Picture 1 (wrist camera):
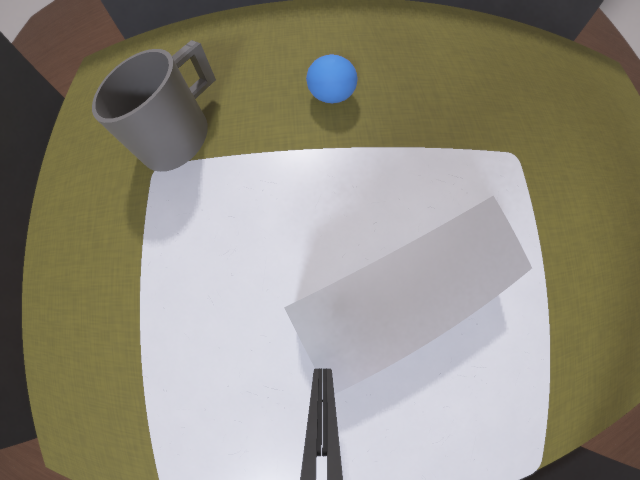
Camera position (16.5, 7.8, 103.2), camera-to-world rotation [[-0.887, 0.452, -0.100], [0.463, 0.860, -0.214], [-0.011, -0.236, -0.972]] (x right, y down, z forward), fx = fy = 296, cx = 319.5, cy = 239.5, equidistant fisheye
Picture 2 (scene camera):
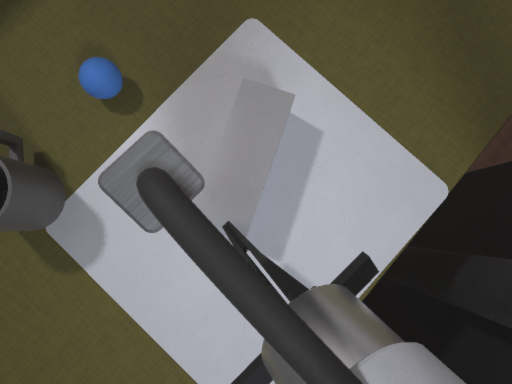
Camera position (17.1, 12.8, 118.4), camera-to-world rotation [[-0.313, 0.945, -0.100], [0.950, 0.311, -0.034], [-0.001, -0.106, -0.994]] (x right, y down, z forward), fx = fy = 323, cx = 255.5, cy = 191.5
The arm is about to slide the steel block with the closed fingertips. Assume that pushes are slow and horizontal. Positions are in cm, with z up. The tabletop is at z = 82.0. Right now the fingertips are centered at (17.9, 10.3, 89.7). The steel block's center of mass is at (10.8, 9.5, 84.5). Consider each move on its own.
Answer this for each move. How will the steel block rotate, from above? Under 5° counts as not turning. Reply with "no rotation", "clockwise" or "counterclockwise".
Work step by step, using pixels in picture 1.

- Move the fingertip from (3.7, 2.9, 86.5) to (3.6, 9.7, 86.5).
Center of mass: (413, 291)
Path: (454, 152) to (507, 236)
Looking along the push, its line passes 7.2 cm left of the center of mass.
Pushing on the left turns it clockwise.
Answer: clockwise

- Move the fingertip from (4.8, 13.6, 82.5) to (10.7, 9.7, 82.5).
Center of mass: (413, 291)
Path: (490, 298) to (407, 295)
Looking along the push, its line passes 0.1 cm left of the center of mass.
The fingertip meets that side 58° from head-on, so it slides along it, and the force ends up right of the center of mass.
That turns it counterclockwise.
Answer: counterclockwise

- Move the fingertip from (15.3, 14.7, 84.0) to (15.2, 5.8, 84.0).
Center of mass: (413, 291)
Path: (388, 392) to (326, 273)
Looking along the push, its line passes 4.4 cm left of the center of mass.
Pushing on the left turns it clockwise.
Answer: clockwise
